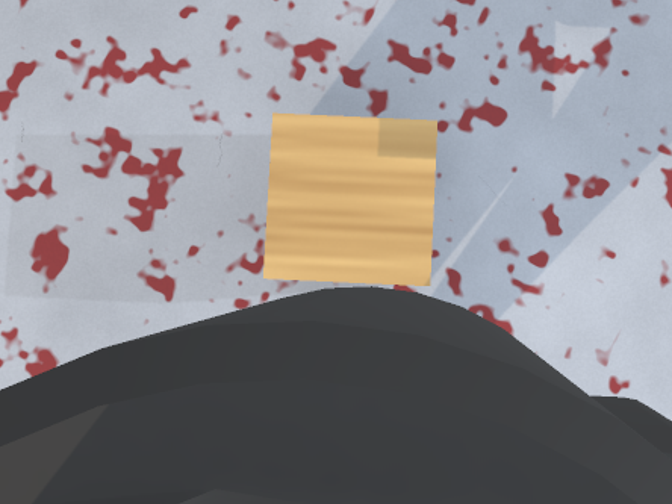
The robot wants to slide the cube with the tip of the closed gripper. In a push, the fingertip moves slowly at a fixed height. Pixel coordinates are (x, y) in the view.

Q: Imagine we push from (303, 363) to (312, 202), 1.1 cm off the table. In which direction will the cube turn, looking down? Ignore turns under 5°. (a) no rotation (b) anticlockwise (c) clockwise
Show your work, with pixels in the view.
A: In the view, it goes mostly up.
The center of mass is at (356, 203).
The push's line passes left of the center of mass.
Pushing up, left of the center of mass, turns it clockwise.
Answer: c
